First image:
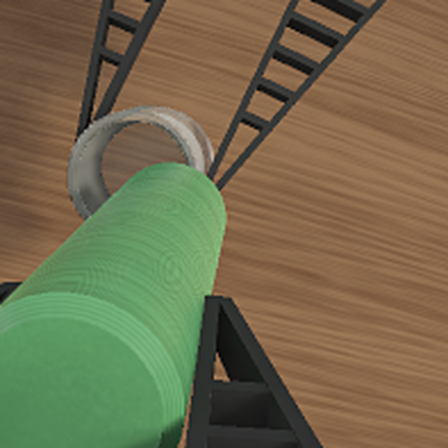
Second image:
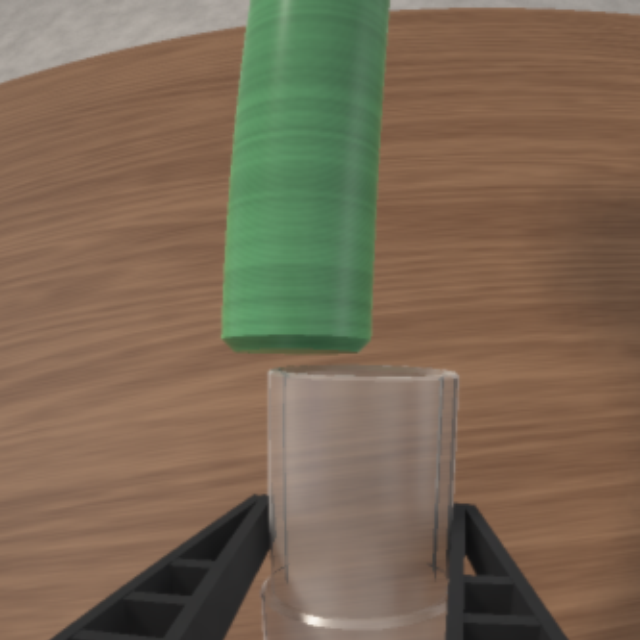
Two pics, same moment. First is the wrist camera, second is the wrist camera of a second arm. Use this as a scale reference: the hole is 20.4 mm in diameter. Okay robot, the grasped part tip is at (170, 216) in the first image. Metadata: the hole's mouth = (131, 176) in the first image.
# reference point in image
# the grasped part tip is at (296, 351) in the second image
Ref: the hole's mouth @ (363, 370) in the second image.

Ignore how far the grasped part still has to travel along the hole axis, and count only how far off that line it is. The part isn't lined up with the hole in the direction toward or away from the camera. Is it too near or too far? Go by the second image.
Too far

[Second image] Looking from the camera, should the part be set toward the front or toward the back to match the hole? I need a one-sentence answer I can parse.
It should be set toward the front.

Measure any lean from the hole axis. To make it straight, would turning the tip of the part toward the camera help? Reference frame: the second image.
No
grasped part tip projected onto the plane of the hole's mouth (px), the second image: (295, 366)
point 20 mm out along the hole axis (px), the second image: (369, 213)
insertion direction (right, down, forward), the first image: [0.00, -0.26, 0.97]
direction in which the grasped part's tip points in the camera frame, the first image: [0.03, -0.34, 0.94]
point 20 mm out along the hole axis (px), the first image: (115, 184)
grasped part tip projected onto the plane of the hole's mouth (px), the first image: (171, 215)
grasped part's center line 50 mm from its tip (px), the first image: (128, 293)
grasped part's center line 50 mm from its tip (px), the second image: (318, 13)

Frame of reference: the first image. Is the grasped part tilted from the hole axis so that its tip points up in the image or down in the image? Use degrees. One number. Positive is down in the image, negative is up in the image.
-5

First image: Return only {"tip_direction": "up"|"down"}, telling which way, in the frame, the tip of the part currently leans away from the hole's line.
{"tip_direction": "up"}
